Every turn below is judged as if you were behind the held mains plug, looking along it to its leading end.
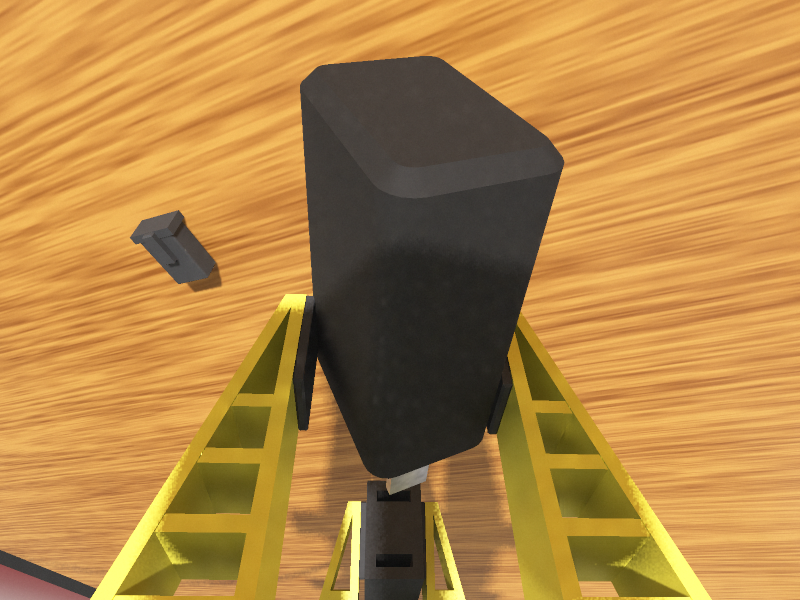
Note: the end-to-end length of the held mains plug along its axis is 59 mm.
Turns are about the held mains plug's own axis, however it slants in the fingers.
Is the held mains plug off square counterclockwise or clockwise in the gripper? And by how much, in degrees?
Counterclockwise, 23°
